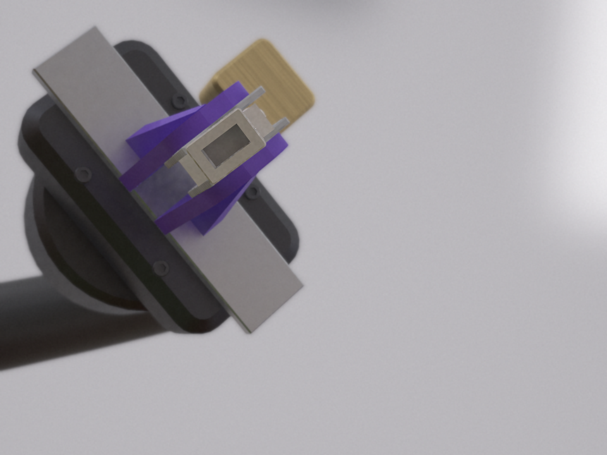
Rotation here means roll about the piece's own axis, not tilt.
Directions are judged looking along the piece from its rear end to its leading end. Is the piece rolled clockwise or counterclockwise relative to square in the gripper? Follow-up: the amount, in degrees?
counterclockwise, 1°
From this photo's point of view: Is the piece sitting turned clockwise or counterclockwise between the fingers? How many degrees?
clockwise, 1°
